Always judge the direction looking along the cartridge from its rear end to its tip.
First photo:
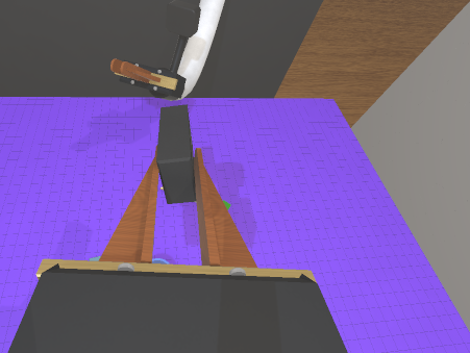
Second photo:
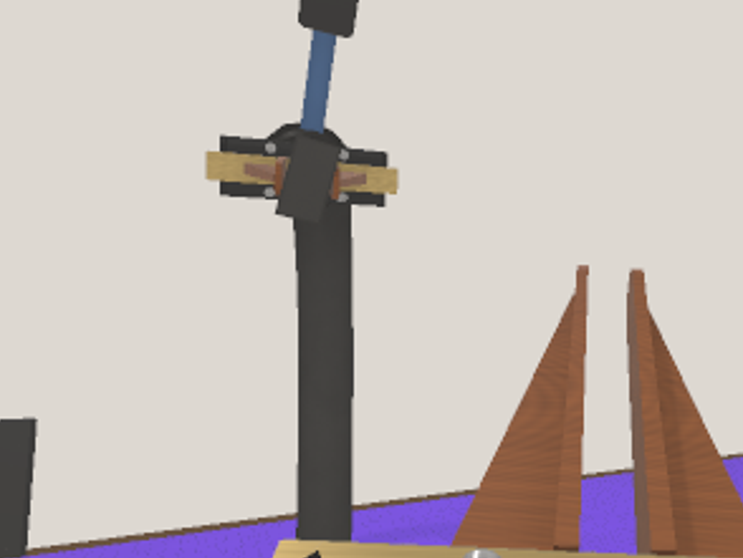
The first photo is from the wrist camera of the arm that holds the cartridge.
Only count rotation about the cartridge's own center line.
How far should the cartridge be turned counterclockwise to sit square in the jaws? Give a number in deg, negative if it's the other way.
-13
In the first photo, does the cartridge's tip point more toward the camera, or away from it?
away
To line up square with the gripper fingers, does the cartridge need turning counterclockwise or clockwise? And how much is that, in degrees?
13° clockwise
